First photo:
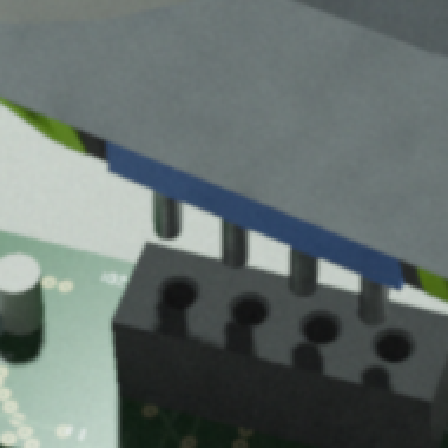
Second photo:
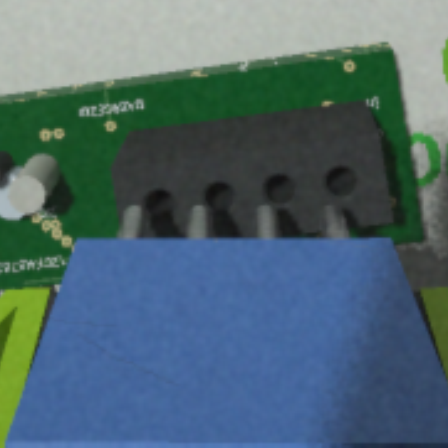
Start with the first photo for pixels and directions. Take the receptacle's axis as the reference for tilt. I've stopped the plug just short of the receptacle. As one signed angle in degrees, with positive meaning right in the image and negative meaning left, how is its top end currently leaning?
1.9°

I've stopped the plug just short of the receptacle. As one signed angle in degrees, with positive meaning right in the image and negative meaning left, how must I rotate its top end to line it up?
-1.9°

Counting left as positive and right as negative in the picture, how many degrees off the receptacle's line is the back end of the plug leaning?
-1.9°

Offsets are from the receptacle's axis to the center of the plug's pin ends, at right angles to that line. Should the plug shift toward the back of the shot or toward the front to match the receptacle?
Toward the front

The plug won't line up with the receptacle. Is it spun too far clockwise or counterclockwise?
It's spun 8.3° too far clockwise.

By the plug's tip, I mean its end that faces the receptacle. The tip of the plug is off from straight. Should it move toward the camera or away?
toward

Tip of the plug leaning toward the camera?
No

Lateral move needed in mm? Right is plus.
1.6 mm
